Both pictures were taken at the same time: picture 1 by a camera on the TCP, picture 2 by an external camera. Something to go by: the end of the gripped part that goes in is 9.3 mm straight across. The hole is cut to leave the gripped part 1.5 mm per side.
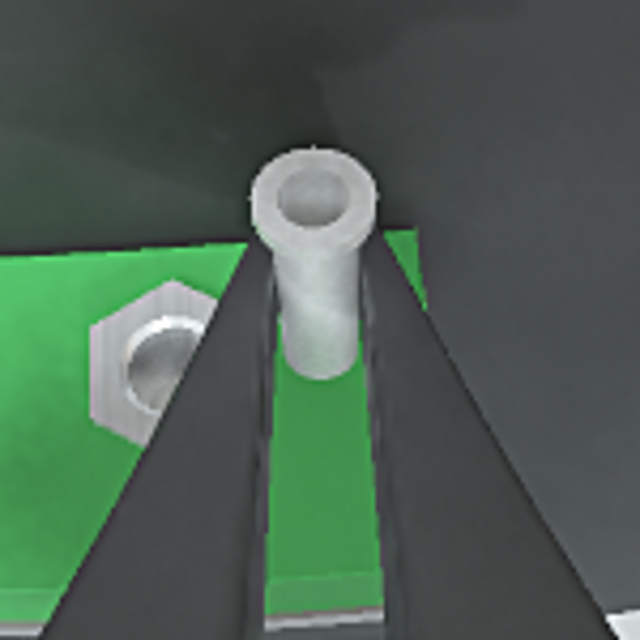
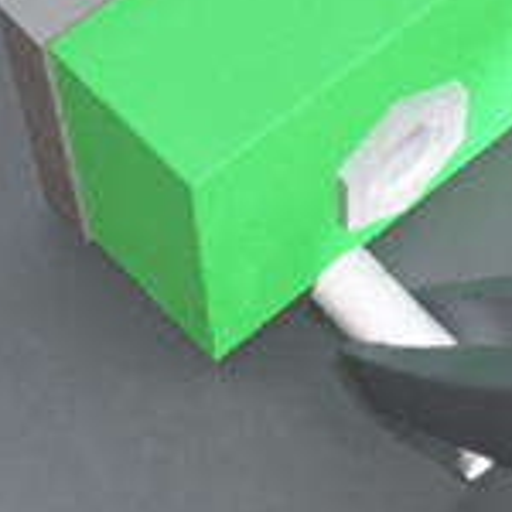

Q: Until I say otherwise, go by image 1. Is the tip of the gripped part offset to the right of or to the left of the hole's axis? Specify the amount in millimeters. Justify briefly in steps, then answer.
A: Leading end at (321,345), hole at (173,367)
Gap along the axis ≈ 6.8 mm
Pushed straight in, it lands at (321,365)
Its miss has a component of 146.0 px to the right
Scale that way ≈ 7.82 px/mm
Offset = 146.0 / 7.82 = 18.7 mm
=> 18.7 mm right

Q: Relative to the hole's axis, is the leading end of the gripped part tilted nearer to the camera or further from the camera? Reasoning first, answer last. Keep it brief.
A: If it were straight, the gripped part would be seen about 22° from end-on
It's seen about 28° from end-on
Its tail end leans 28 - 22 = 6° further from the camera, so its leading end points nearer to the camera
=> Nearer
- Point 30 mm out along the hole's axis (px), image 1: (138,264)
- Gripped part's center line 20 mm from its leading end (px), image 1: (316,258)
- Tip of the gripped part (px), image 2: (337,272)
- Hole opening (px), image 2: (407,161)
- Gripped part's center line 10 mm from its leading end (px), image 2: (389,326)
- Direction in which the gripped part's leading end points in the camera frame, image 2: [-0.68, -0.69, 0.25]
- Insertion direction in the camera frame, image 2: [-0.68, -0.65, 0.35]
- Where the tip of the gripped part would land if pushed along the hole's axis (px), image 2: (302,239)

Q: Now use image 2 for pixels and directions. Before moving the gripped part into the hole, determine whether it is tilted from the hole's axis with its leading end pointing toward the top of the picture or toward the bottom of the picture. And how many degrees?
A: 2° up
